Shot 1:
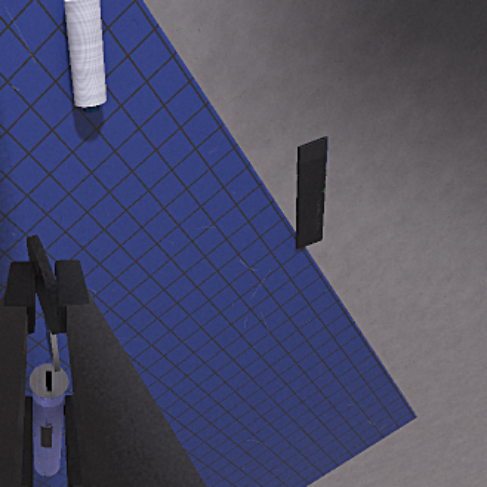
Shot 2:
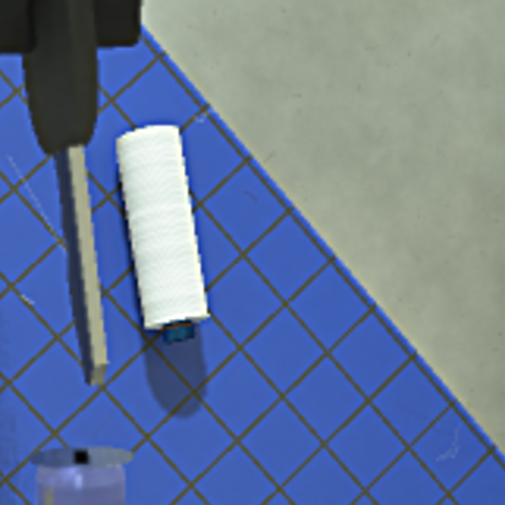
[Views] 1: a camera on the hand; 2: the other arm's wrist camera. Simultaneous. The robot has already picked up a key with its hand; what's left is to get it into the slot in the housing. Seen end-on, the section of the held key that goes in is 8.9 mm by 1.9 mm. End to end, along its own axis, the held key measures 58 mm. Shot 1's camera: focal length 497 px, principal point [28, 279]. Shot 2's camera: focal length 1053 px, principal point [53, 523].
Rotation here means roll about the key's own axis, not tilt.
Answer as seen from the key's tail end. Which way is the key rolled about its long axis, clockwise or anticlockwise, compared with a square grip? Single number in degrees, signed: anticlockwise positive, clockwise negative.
+14
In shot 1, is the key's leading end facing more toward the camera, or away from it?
Away
